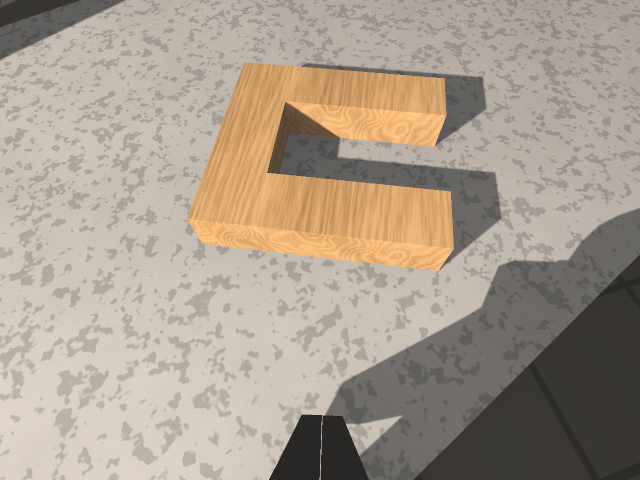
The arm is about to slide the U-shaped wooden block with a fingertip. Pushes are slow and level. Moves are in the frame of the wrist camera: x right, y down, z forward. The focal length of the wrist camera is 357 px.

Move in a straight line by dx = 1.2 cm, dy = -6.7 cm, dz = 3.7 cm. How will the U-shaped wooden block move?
It slides, and turns counterclockwise by about 10° (seen from above).
